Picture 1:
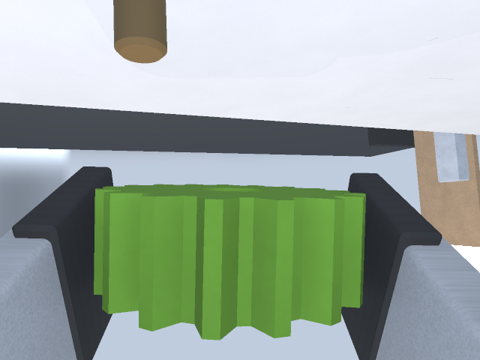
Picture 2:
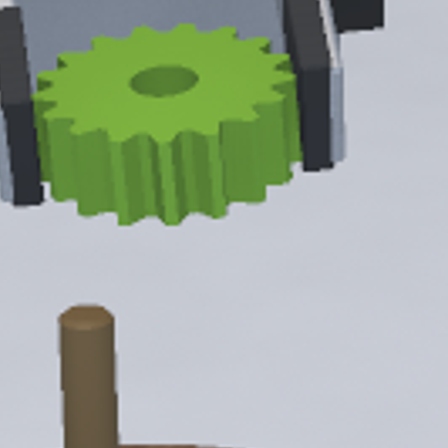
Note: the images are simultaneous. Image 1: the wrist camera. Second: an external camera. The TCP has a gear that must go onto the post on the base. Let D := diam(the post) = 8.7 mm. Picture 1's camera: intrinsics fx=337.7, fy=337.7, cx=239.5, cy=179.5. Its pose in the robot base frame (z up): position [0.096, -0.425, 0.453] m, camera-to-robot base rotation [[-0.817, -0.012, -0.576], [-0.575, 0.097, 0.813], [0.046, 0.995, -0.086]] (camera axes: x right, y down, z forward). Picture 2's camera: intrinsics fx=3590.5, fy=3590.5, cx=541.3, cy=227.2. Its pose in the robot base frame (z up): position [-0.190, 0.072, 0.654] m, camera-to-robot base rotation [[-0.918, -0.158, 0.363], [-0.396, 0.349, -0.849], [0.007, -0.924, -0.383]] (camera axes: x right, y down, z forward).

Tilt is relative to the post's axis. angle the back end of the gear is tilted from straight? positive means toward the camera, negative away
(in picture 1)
-7°
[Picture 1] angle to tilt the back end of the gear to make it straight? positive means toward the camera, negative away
+7°
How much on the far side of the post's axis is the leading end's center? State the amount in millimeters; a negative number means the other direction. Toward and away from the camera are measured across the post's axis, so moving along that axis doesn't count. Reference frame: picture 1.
-3.5
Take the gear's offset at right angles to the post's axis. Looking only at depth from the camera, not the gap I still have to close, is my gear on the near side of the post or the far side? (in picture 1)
It's on the near side.
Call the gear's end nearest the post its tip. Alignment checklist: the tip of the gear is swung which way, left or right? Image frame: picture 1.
right
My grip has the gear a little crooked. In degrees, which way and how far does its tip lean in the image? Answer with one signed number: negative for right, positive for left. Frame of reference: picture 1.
-3°
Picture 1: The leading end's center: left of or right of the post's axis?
Right
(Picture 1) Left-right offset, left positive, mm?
-14.1 mm
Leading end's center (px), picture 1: [232, 189]
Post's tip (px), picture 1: [141, 54]
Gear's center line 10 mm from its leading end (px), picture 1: [231, 251]
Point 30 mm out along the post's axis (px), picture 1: [145, 233]
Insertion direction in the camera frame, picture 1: [-0.05, -1.00, 0.09]
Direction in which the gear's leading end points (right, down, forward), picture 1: [0.02, -1.00, -0.02]
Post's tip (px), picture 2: [85, 313]
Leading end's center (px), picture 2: [172, 162]
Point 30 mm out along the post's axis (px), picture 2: [77, 134]
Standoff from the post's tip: 23.7 mm
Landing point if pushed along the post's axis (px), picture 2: [176, 302]
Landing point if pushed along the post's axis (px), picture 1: [226, 46]
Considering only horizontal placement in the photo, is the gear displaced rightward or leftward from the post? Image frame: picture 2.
It's displaced rightward.
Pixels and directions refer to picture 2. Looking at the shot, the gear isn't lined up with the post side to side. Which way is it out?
Right
